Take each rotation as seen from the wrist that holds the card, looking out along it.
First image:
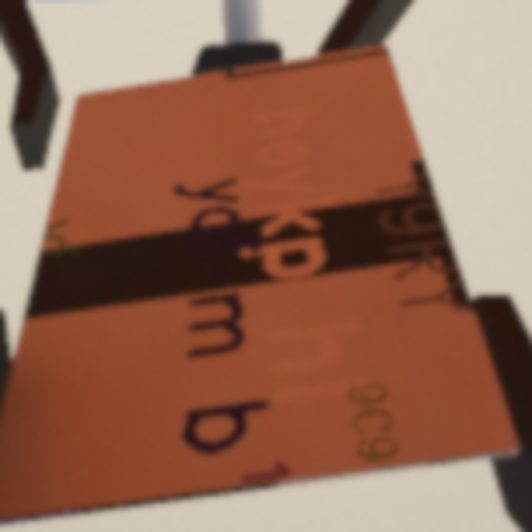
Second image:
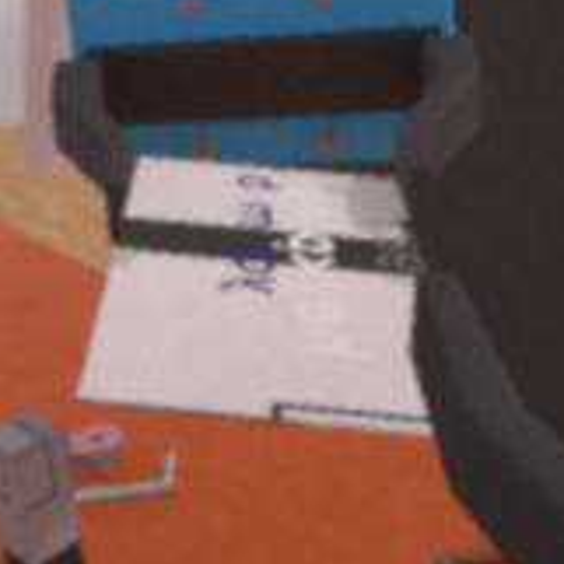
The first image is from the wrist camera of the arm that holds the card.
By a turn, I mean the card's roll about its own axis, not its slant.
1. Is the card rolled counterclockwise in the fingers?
yes

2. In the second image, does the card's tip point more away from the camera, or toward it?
toward
